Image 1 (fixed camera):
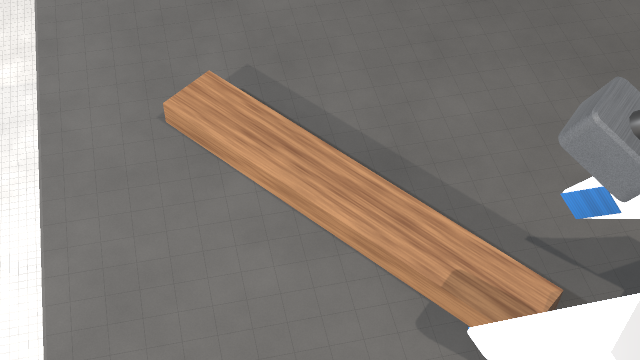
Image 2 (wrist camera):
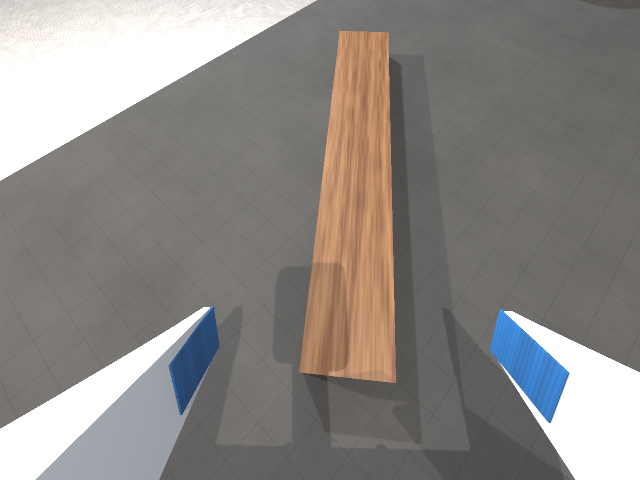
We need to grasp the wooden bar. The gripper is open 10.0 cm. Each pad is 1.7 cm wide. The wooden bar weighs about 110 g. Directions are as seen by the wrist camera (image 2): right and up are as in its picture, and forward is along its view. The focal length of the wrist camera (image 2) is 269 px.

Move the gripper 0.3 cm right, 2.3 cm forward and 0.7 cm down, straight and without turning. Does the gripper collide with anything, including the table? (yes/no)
no
